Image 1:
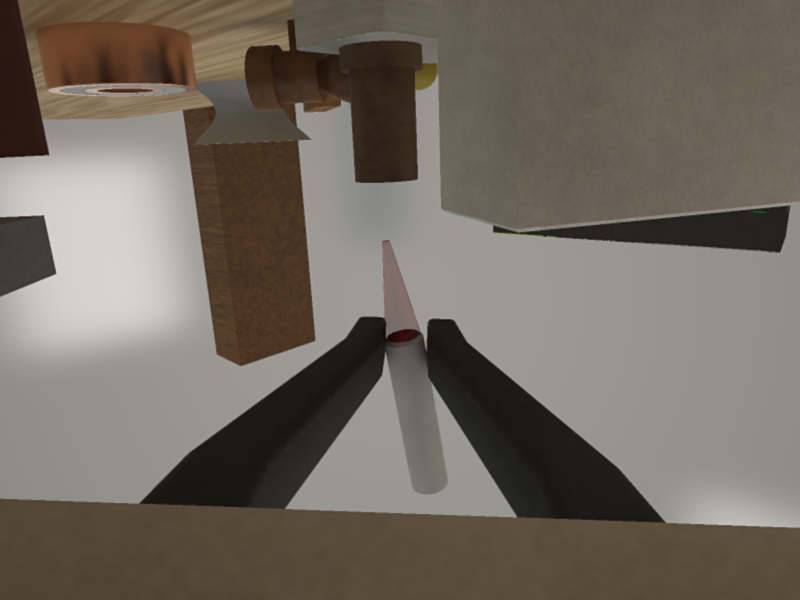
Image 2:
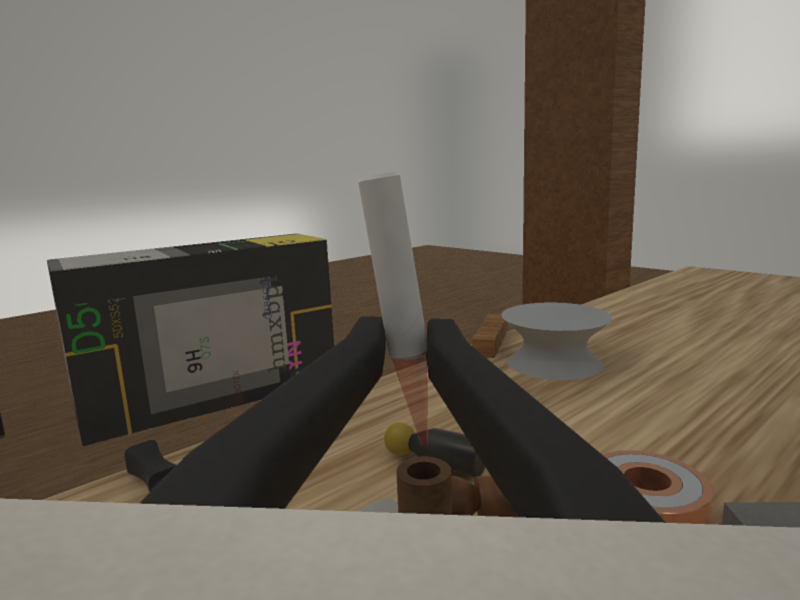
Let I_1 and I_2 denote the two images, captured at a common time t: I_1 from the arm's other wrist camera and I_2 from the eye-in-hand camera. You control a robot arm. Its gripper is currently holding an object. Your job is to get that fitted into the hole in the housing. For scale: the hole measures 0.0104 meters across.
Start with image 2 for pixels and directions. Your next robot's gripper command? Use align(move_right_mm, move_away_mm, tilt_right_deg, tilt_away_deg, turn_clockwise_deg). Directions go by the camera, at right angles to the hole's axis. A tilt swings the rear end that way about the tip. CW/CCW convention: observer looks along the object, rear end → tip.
align(-0.5, 10.7, 7, -2, 0)
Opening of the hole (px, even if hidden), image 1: [386, 180]
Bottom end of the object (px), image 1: [385, 241]
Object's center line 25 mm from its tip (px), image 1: [402, 330]
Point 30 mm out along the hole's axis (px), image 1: [391, 288]
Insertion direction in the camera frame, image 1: [-0.04, -0.96, -0.28]
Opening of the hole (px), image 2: [423, 470]
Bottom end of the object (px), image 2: [424, 443]
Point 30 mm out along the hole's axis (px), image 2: [420, 378]
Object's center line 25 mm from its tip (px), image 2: [410, 359]
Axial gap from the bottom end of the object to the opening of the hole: 14.5 mm
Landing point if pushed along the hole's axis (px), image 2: [425, 490]
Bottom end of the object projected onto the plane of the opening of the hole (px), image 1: [383, 183]

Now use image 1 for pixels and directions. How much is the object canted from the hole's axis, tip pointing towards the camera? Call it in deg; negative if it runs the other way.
2.1

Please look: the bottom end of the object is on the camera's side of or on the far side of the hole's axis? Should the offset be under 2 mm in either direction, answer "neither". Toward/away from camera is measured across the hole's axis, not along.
Camera's side
